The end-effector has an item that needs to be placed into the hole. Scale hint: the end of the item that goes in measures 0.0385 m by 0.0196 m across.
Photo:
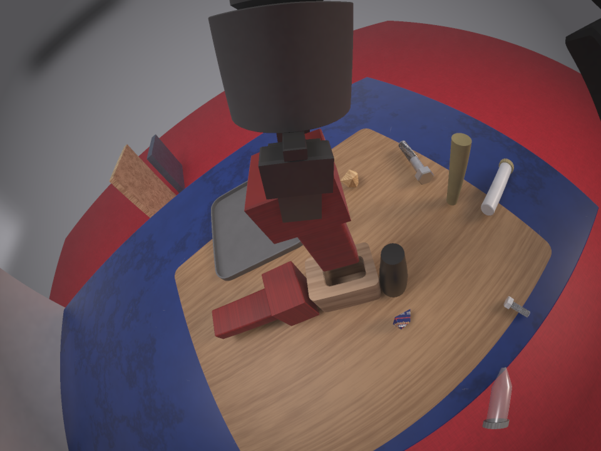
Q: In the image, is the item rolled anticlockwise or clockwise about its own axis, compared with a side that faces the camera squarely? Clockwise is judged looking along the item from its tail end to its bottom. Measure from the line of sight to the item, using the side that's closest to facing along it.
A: Clockwise
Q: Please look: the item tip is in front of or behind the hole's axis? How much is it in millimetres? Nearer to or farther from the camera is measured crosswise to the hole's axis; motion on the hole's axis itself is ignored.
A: Behind, 8 mm
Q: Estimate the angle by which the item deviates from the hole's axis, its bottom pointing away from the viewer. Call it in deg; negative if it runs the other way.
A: -1.2
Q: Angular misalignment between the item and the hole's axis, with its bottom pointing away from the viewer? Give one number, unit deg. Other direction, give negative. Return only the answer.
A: -1.2
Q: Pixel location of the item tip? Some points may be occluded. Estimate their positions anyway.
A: [339, 259]
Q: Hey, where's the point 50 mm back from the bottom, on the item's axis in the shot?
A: [325, 233]
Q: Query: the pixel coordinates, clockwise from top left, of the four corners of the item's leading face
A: [322, 256], [355, 247], [358, 262], [324, 271]
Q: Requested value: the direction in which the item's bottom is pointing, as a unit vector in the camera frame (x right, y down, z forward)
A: [0.37, 0.54, 0.76]
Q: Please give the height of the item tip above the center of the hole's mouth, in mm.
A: 12 mm
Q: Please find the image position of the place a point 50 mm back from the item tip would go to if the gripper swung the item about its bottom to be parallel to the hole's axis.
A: [326, 233]
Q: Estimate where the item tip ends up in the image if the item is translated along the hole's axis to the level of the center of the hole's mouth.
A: [342, 264]
